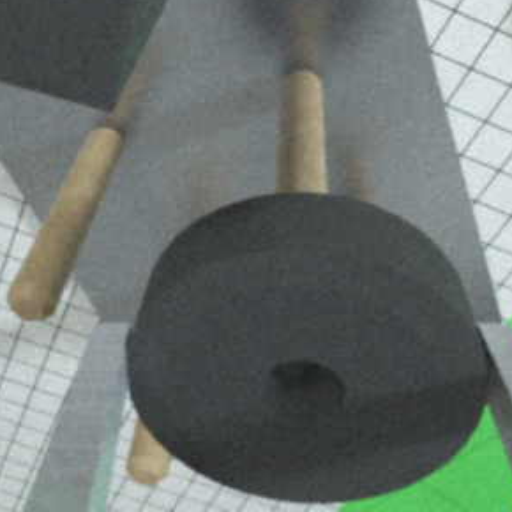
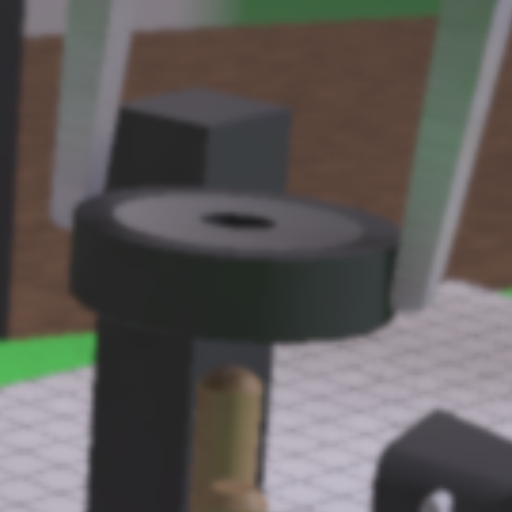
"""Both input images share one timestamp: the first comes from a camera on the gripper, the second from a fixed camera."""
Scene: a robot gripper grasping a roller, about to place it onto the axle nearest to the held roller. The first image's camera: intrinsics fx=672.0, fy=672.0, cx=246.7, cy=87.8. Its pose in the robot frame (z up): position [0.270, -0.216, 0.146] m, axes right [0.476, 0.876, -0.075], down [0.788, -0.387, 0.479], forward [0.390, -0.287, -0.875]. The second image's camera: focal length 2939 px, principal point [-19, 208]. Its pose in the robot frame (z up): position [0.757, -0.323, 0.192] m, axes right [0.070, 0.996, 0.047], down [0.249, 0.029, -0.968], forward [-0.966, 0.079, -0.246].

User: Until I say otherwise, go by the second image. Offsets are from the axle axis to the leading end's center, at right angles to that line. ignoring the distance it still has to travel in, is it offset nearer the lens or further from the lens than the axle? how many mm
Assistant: nearer the lens, 4.0 mm
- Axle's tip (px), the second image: [230, 371]
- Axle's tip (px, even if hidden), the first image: [300, 248]

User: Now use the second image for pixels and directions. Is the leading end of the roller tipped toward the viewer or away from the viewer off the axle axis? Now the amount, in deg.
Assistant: Toward, 2°
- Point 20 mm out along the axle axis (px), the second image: [239, 243]
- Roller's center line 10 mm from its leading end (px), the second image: [236, 238]
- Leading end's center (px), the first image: [303, 321]
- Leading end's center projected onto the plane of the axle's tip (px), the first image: [303, 266]
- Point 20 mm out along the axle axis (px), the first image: [299, 347]
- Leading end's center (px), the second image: [231, 303]
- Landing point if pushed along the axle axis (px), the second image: [226, 379]
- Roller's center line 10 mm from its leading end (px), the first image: [302, 375]
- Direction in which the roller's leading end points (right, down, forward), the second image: [-0.06, 0.98, 0.20]
